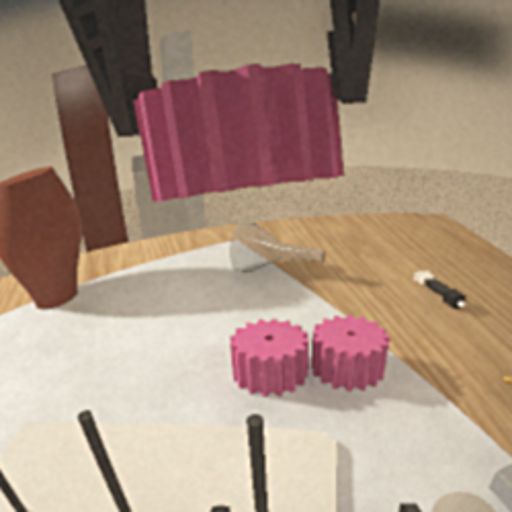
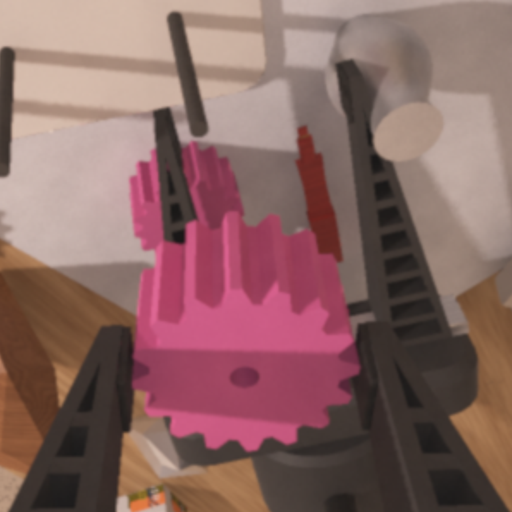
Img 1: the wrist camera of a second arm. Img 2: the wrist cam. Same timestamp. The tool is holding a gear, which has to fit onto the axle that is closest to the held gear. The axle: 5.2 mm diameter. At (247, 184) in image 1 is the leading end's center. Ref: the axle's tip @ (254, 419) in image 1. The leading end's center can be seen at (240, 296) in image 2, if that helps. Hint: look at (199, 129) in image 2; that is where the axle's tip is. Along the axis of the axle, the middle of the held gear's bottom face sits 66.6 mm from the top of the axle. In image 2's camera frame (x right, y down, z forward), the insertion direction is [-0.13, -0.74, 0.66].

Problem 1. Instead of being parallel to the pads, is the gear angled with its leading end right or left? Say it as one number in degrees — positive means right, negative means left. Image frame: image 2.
0

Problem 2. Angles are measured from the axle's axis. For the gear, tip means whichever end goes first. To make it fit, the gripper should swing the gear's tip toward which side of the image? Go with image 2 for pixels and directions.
Left

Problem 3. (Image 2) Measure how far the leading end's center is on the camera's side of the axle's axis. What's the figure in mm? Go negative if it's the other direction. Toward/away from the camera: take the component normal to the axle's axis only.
6.0

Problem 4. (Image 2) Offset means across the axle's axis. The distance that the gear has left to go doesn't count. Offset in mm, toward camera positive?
6.0 mm

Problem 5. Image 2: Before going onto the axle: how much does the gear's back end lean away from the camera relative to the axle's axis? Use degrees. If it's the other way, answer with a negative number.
-10

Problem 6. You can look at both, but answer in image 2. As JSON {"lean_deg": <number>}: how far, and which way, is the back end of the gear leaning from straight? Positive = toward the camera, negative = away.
{"lean_deg": 10}

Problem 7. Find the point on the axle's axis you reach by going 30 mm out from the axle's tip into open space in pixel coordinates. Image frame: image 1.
(248, 332)

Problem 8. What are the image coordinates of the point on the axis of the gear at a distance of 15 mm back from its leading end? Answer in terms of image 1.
(239, 121)

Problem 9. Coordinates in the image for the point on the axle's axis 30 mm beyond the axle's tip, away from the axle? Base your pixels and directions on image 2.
(215, 202)

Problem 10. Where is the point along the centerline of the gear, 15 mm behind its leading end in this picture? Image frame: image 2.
(242, 344)

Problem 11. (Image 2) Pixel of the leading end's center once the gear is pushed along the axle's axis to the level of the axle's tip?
(198, 111)

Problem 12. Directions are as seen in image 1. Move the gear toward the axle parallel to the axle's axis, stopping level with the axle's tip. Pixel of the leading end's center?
(259, 406)

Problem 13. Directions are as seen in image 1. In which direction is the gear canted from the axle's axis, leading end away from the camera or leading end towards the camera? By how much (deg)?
11 degrees towards
